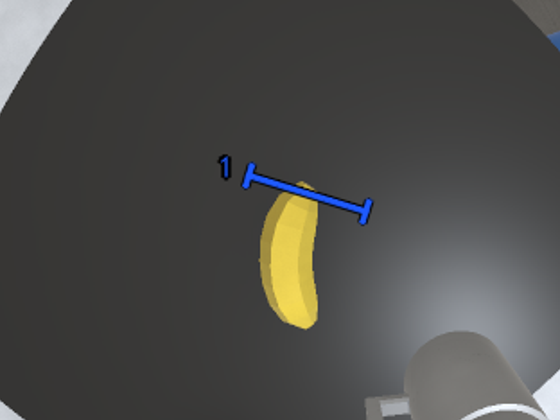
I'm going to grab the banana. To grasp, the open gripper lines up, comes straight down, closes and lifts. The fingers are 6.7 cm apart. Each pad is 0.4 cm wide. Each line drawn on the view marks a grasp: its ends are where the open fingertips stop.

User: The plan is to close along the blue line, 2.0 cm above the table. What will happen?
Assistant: The fingers miss it, and close on air.
